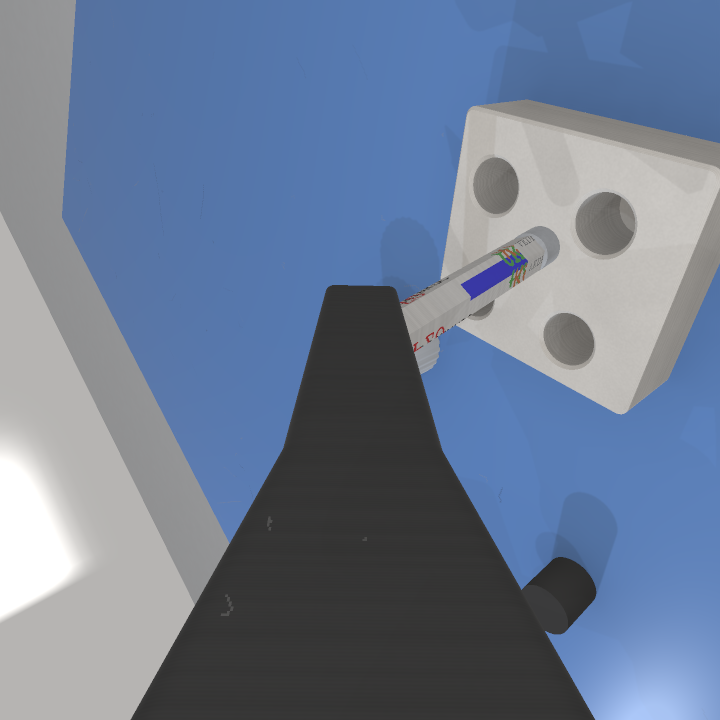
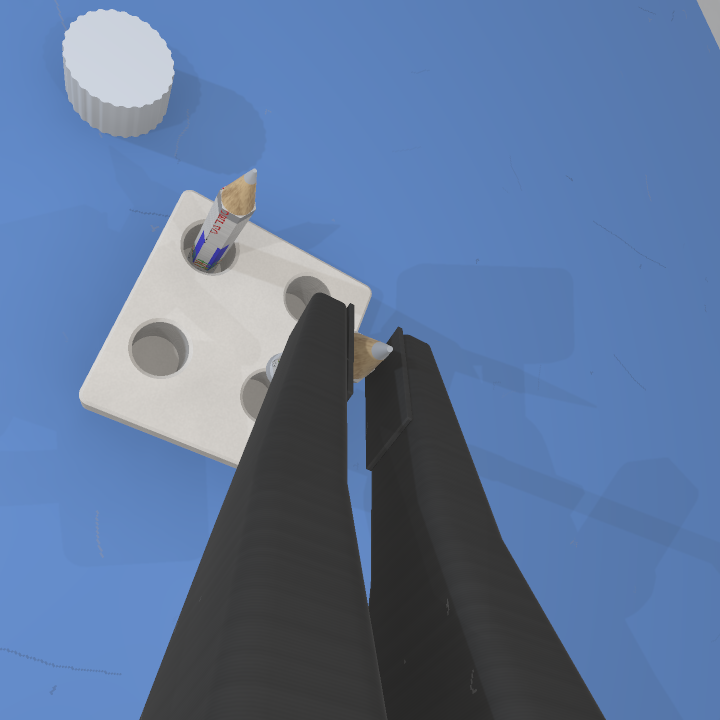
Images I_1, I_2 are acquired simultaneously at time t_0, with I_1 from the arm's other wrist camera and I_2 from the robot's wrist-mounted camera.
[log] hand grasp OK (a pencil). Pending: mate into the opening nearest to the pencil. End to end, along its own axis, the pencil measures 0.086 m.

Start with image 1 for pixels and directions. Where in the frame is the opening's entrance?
(602, 224)
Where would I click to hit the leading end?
(542, 244)
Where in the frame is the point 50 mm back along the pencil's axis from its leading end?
(428, 313)
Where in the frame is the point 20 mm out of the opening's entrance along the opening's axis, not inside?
(562, 240)
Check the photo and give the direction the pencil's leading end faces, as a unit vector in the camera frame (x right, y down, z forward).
[0.67, -0.41, 0.61]
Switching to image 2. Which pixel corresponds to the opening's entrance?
(269, 396)
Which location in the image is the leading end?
(282, 370)
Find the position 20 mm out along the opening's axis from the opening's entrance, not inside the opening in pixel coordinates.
(286, 391)
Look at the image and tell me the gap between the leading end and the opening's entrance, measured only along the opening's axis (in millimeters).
18.8 mm
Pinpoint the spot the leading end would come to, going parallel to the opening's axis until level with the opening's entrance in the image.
(266, 377)
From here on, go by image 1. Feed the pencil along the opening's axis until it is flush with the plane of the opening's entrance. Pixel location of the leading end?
(580, 230)
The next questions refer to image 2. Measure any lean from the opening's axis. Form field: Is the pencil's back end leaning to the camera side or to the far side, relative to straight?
The back end leans 6° to the camera side.
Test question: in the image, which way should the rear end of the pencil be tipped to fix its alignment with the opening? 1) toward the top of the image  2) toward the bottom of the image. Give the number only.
1
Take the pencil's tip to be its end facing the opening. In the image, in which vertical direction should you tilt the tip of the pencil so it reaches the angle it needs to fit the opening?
Down
